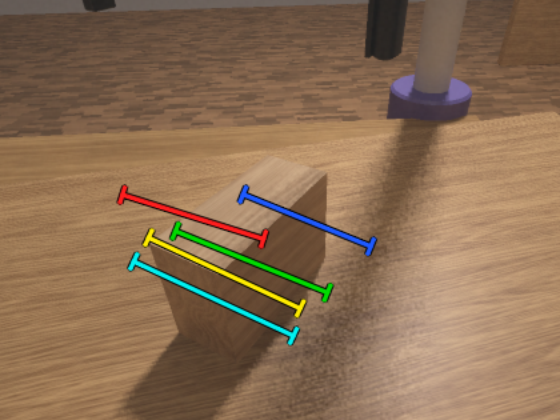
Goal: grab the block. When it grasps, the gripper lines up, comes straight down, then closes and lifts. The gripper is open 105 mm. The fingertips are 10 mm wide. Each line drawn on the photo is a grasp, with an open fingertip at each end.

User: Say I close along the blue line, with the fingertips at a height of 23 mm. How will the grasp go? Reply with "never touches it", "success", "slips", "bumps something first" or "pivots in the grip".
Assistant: slips
